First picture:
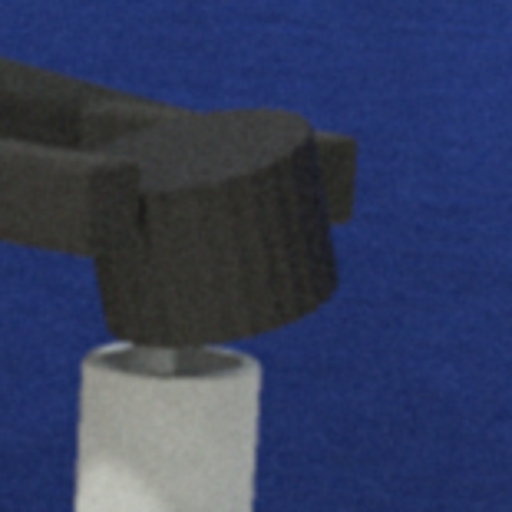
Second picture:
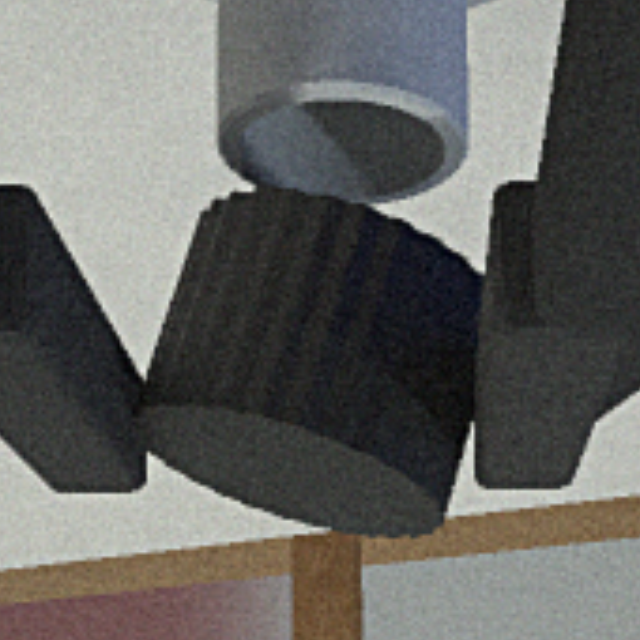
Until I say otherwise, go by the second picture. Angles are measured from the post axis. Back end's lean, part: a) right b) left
b
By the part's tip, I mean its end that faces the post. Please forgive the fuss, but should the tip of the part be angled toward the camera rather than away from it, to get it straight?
Yes
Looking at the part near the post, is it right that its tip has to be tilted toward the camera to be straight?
Yes
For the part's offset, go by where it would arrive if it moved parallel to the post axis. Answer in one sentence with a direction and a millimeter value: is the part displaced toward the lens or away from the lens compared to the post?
It is displaced 7.1 mm away from the lens.
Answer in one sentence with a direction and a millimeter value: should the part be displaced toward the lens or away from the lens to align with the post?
It should be displaced 7.1 mm toward the lens.
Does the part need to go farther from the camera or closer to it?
Closer to the camera, by 7.1 mm.
